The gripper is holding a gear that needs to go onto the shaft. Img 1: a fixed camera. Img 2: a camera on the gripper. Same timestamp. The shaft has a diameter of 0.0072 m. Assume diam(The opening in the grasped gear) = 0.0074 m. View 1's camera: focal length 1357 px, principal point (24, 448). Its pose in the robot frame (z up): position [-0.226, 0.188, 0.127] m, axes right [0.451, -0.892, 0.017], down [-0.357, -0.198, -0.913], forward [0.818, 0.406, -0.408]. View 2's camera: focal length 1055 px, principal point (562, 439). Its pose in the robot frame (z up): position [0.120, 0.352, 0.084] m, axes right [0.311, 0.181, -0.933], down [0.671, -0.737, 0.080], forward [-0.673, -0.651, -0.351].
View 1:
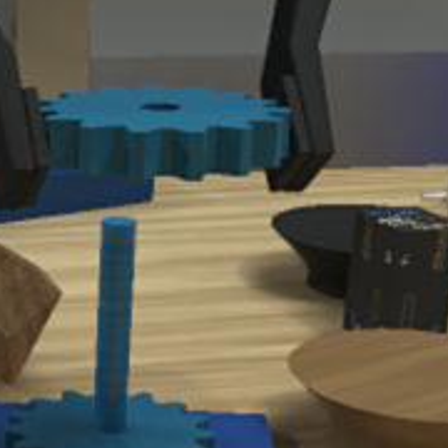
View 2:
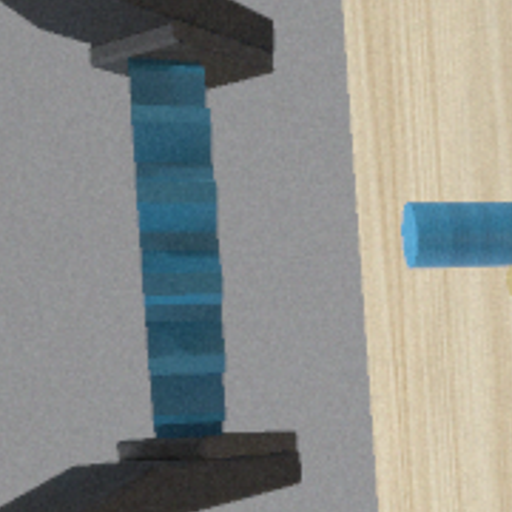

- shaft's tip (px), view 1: (119, 220)
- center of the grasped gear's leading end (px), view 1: (157, 152)
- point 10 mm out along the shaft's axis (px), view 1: (121, 171)
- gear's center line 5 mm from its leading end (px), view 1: (158, 123)
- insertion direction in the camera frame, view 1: [-0.02, 0.91, 0.41]
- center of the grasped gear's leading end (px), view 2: (210, 253)
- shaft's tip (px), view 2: (409, 235)
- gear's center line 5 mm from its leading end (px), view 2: (167, 253)
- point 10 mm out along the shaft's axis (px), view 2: (315, 236)
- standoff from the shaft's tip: 19 mm
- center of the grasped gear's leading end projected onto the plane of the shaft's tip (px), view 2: (364, 251)
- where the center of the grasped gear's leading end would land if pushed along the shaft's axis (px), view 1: (151, 257)

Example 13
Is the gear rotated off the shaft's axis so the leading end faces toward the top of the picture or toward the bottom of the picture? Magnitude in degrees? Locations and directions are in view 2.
1° down

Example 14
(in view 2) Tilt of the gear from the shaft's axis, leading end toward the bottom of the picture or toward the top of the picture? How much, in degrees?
1° down

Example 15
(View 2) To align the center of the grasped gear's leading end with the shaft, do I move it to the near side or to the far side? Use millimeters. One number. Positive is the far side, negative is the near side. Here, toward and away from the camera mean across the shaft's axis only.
-26

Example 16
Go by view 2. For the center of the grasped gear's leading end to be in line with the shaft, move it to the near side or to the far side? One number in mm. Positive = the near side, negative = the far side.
26

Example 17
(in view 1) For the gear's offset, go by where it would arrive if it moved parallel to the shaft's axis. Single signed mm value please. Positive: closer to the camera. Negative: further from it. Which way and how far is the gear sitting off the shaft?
25

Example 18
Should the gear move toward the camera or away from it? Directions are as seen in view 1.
away
